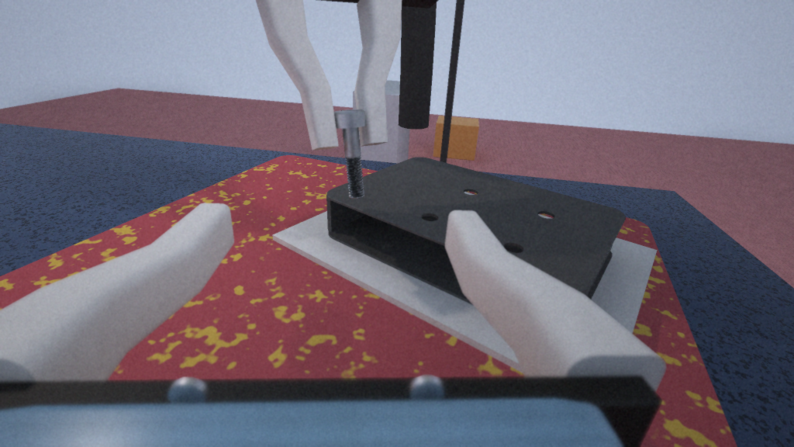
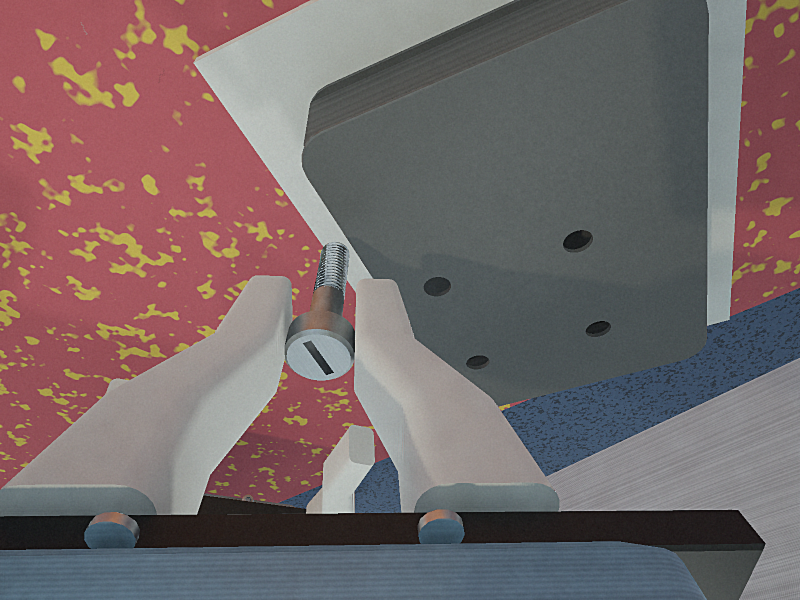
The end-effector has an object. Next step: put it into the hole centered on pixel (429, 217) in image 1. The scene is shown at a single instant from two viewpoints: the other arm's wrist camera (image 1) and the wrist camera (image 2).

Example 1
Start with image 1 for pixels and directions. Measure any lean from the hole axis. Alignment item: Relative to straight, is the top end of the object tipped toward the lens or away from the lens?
The top end is tipped 7° away from the lens.
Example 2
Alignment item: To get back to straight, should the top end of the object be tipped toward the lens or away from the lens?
The top end should be tipped 7° toward the lens.
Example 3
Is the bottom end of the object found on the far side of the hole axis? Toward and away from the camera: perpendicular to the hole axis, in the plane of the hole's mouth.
yes
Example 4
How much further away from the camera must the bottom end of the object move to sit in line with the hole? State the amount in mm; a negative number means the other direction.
-3.8
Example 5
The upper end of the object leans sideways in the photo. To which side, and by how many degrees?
Left, 6°
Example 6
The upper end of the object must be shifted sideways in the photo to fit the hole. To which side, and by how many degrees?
Right, 6°
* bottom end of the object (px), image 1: (356, 196)
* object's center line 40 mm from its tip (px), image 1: (348, 113)
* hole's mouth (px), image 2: (437, 286)
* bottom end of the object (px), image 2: (335, 253)
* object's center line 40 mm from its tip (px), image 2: (319, 354)
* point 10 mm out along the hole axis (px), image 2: (440, 310)
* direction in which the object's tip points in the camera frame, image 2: [-0.01, -0.61, 0.79]
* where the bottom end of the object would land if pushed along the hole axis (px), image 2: (336, 235)
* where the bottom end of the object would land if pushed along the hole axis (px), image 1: (356, 210)
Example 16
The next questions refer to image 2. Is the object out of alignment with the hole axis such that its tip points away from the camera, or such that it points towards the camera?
away
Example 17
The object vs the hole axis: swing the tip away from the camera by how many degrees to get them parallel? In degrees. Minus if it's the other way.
-9
